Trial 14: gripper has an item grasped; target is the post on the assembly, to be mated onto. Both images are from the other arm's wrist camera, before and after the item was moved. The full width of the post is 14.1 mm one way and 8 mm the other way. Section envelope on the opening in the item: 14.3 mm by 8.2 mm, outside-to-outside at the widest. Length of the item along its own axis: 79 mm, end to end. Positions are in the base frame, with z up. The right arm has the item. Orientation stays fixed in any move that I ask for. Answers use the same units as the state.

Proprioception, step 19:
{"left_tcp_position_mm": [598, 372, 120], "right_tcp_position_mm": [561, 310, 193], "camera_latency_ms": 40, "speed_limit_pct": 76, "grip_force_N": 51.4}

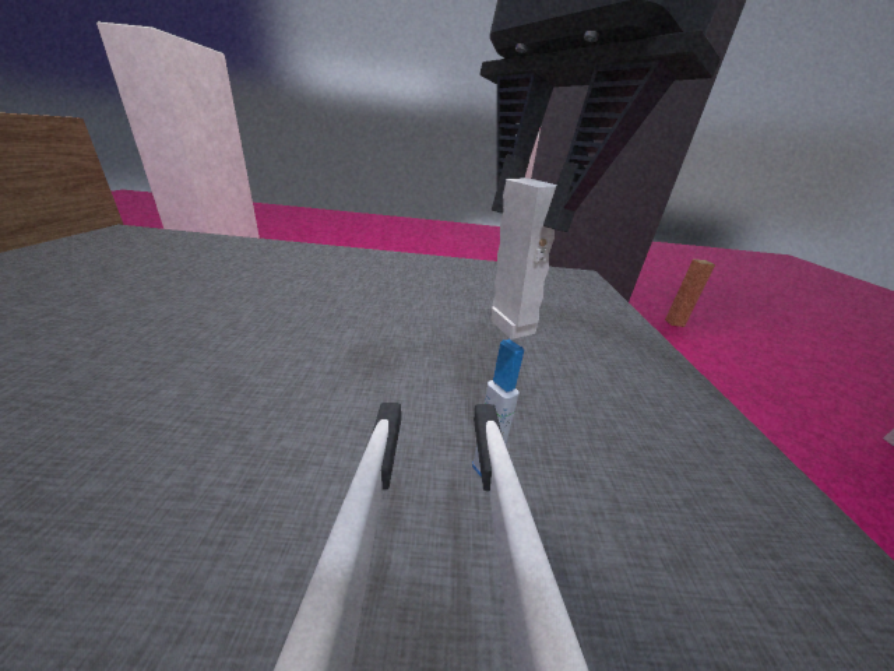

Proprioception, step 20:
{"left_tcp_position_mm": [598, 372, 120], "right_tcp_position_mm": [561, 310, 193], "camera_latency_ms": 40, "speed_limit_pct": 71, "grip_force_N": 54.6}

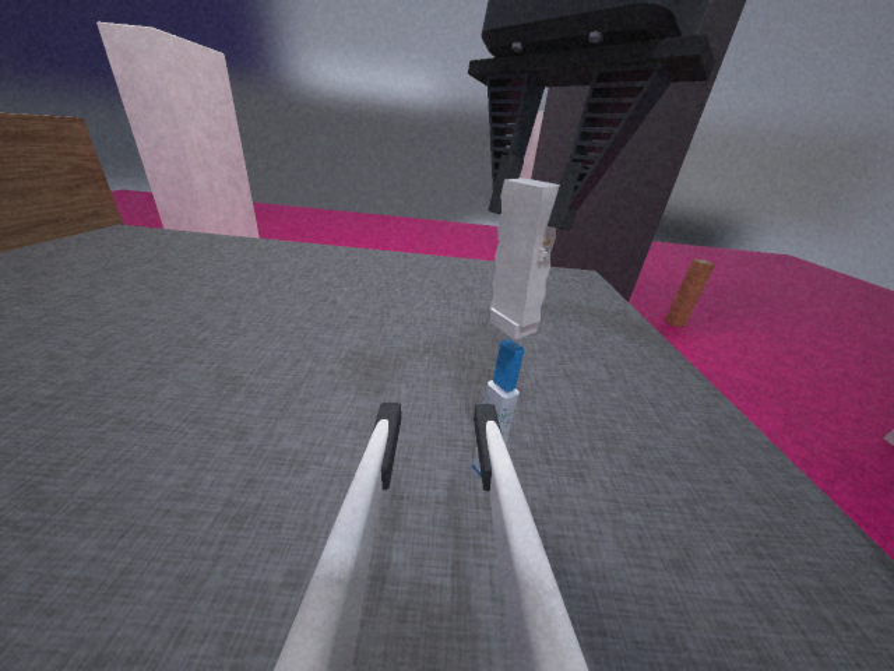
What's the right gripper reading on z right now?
193
